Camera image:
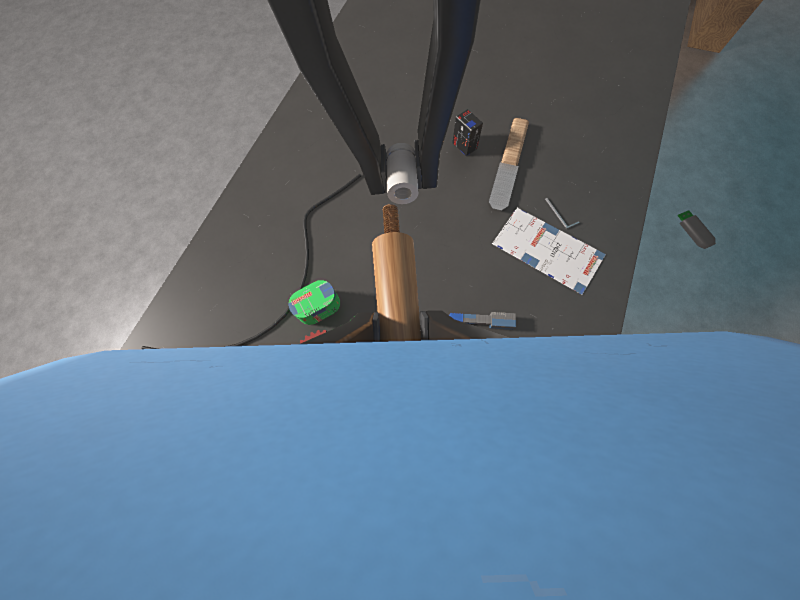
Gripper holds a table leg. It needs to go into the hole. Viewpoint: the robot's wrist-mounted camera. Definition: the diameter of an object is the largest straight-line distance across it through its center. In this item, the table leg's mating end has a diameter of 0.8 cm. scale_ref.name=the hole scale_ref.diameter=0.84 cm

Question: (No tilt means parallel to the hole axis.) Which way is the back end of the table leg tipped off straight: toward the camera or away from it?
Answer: The back end is tipped away from the camera.

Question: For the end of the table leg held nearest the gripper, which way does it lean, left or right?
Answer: right

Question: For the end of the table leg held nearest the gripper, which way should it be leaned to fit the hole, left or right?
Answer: left

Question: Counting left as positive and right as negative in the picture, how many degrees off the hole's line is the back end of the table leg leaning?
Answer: -2°

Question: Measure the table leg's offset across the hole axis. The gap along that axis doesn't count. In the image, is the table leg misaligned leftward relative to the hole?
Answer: Yes

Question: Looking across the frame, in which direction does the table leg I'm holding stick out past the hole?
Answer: To the left.

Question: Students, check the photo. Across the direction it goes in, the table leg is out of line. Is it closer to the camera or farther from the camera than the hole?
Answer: Farther

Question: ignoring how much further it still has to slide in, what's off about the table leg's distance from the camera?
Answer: it's too far
